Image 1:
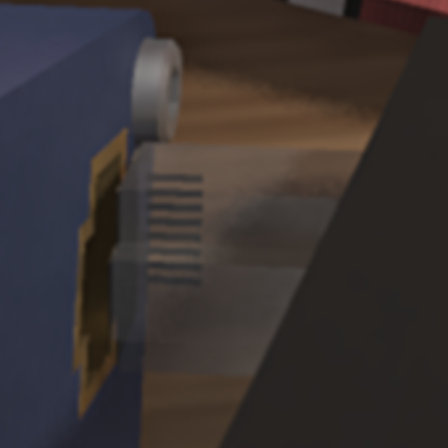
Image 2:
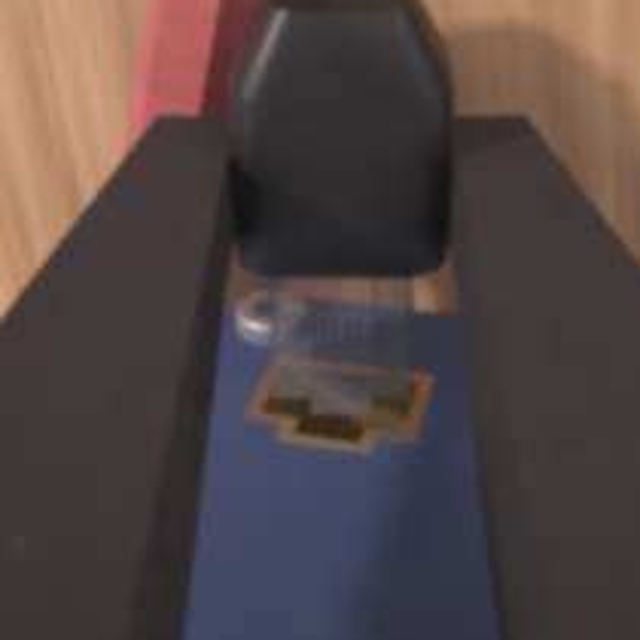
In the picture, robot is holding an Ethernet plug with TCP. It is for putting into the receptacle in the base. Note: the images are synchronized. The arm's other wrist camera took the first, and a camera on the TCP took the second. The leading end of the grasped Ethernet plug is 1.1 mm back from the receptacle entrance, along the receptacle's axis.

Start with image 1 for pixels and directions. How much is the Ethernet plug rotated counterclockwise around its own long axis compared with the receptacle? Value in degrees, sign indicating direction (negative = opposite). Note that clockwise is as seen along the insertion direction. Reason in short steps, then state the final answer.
Across its leading end, its midline runs from (127, 340) to (127, 165)
Matched to the receptacle, that would run from (122, 350) to (132, 158)
So it's rolled about 13° counterclockwise
Final answer: 13
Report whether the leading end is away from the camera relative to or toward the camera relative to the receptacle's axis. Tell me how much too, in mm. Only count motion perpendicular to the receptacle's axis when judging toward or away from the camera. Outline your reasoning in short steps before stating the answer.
Image 1: leading end at (127, 253), receptacle at (103, 265)
Image 2: leading end at (341, 377), receptacle at (341, 397)
Let g be the gap along the axis, d the offset away from image 1's camera, and s the offset downward in image 1
s ≈ -0.8 mm
In image 1 it looks 1.3 mm out along the axis: 0.98 g + 0.2 d = 1.3
In image 2 it looks 0.0 mm across the axis (right is positive): 0.48 d + 0.88 s = 0.0
Solving: g = 1.0 mm, d = 1.5 mm
Final answer: away, 1.5 mm
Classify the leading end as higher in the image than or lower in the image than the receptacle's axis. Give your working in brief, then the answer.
Leading end at (127, 253), receptacle at (103, 265)
Gap along the axis ≈ 1.1 mm
Pushed straight in, it lands at (109, 253)
Its miss has a component of 13.1 px up in the image
Scale that way ≈ 17.39 px/mm
Offset = 13.1 / 17.39 = 0.8 mm
Final answer: higher
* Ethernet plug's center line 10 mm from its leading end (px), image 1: (291, 260)
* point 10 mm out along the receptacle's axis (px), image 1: (270, 272)
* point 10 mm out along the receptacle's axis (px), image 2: (341, 306)
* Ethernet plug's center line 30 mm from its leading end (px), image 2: (341, 71)
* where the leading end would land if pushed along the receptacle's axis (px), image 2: (341, 386)
